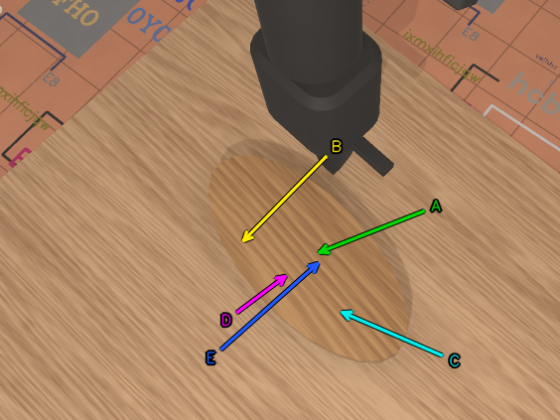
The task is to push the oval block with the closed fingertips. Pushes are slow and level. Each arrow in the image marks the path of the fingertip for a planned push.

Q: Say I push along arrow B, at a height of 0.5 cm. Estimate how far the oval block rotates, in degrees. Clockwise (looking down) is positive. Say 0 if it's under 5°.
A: -34
